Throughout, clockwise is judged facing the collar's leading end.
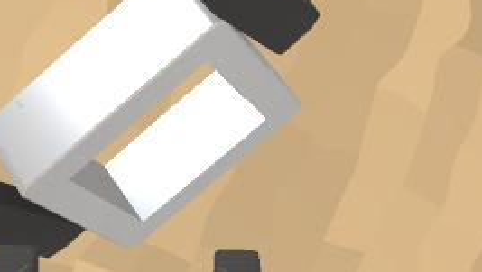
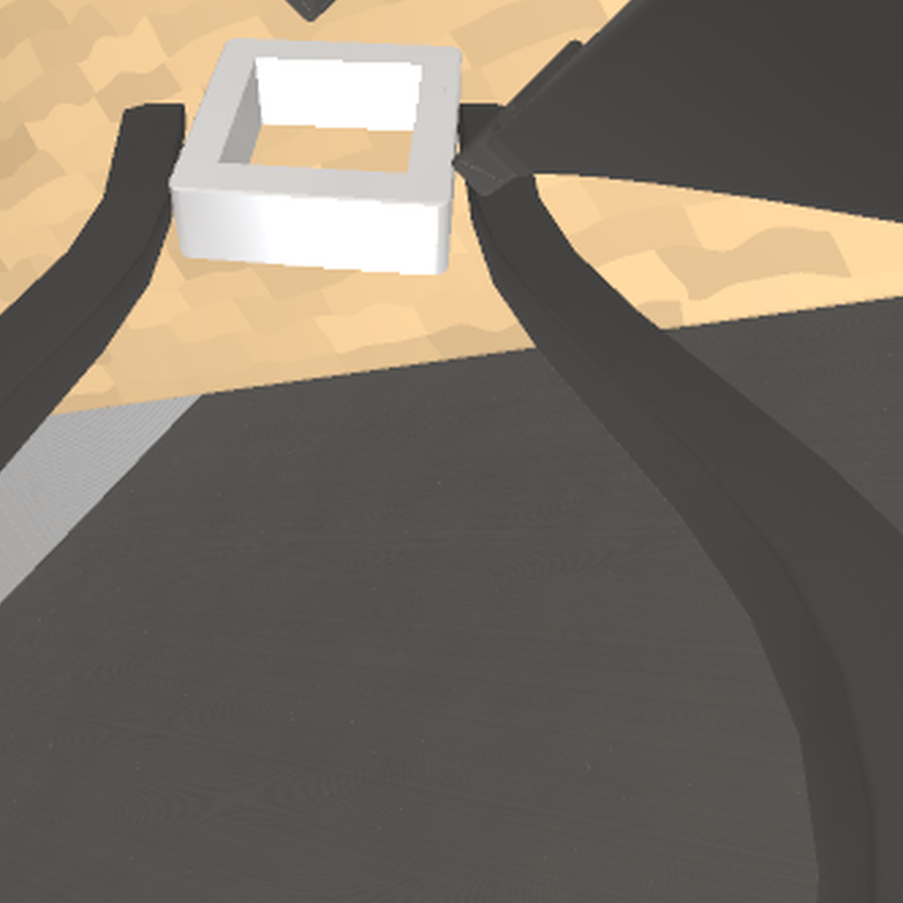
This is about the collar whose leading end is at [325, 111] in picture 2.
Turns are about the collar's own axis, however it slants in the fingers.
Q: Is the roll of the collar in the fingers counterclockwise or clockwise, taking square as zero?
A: Clockwise
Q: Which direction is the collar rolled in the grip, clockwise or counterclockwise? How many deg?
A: Clockwise, 9 degrees
